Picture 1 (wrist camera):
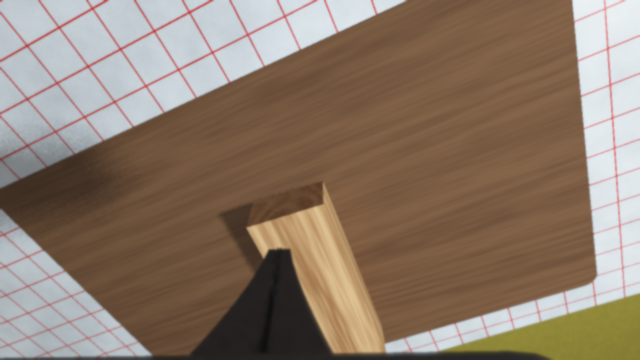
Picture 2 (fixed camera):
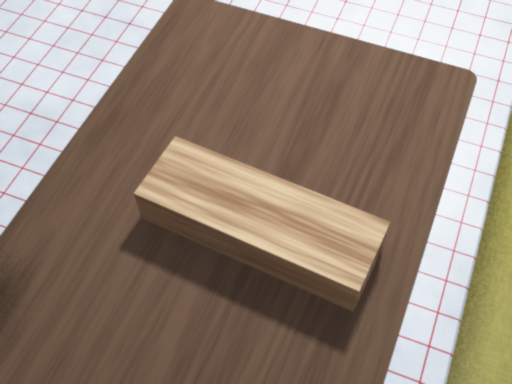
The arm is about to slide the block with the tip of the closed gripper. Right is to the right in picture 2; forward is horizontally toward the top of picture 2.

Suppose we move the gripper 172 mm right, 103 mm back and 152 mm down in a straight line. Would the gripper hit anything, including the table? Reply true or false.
true
